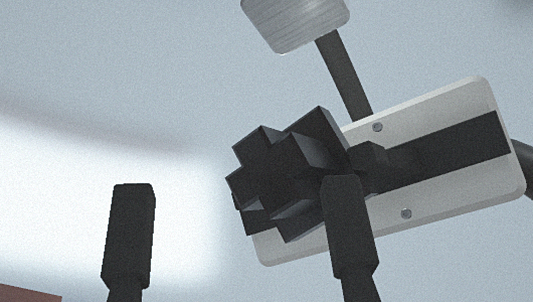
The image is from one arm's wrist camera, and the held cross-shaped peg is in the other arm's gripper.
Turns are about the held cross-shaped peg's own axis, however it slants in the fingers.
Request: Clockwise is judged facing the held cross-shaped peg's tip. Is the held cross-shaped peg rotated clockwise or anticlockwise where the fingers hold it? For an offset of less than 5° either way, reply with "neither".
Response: anticlockwise
